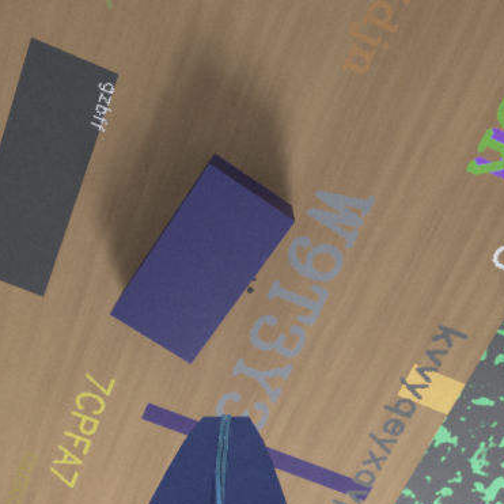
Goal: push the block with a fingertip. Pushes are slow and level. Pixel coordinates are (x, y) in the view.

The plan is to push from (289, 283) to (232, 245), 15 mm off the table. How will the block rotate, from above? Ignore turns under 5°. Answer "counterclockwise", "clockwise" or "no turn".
counterclockwise
